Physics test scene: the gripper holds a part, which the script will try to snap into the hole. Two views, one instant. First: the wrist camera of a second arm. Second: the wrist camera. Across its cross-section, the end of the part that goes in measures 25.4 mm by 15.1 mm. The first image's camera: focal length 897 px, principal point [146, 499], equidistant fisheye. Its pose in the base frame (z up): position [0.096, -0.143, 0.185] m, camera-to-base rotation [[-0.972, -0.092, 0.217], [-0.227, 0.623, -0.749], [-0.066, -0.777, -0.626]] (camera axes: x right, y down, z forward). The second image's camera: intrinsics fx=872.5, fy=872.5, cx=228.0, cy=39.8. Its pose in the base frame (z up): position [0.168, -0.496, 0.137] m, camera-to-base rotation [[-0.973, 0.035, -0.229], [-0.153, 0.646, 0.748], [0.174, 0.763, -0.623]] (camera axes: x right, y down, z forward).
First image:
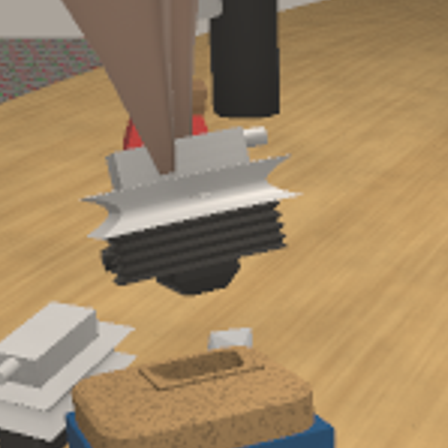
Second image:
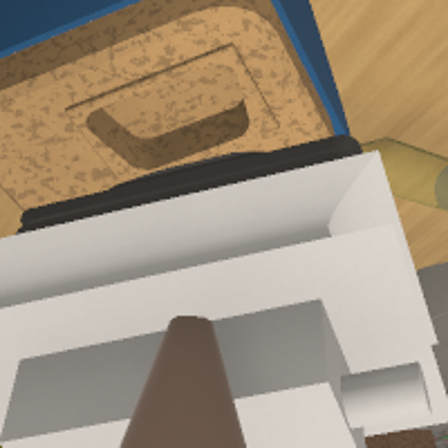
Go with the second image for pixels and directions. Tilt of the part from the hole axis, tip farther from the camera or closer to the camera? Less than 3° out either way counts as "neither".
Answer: farther
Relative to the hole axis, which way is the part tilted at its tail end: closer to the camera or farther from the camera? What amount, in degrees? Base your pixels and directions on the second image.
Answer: closer, 5°
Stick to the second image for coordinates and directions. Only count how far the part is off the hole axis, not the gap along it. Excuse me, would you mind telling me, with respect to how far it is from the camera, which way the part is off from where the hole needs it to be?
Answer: Too near the camera
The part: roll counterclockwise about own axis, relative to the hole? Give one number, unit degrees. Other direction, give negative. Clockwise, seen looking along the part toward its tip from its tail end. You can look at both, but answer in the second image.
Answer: -5
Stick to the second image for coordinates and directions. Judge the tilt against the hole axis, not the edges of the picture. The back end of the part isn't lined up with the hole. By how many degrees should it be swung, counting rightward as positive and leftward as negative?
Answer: +6°
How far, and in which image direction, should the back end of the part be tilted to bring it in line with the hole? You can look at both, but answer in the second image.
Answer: 6° to the right
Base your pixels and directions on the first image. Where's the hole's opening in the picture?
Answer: [199, 365]
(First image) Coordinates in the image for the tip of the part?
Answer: [205, 290]
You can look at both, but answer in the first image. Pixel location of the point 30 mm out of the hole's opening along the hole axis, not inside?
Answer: [187, 267]
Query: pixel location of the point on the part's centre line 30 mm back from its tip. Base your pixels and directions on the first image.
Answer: [184, 192]
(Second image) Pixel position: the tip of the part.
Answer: [203, 181]
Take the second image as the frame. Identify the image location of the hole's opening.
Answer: [174, 121]
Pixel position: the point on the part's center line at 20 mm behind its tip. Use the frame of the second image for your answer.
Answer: [197, 282]
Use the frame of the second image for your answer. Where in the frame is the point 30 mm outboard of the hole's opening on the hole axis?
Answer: [182, 258]
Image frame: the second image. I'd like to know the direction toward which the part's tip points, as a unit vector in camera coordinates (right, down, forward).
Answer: [0.02, -0.55, 0.83]
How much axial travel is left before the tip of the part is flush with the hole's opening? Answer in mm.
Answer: 20.9 mm
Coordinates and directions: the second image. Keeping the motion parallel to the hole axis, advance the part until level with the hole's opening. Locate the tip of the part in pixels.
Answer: [195, 91]
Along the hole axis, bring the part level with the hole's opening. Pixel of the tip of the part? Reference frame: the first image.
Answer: [213, 357]
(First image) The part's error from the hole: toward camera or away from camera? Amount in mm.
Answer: Away from camera, 6.6 mm.
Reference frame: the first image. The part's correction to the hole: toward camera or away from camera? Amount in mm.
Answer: Toward camera, 6.6 mm.
